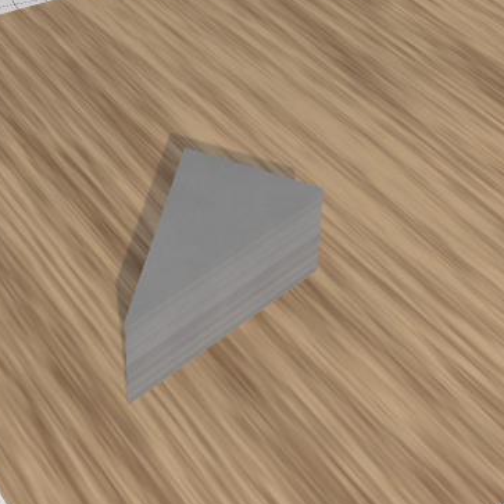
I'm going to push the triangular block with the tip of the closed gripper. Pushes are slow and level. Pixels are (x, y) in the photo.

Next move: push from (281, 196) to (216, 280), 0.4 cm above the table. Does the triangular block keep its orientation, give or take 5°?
Yes
